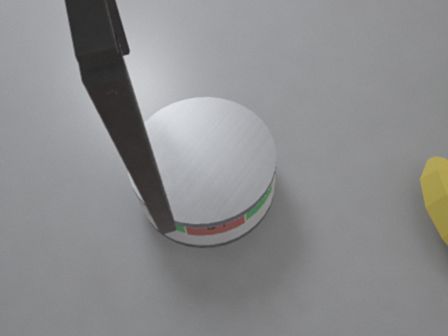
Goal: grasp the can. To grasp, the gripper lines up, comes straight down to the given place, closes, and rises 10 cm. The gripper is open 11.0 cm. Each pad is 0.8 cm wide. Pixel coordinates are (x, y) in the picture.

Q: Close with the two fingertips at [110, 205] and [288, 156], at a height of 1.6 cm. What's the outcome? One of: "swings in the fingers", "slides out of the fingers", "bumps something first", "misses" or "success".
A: success
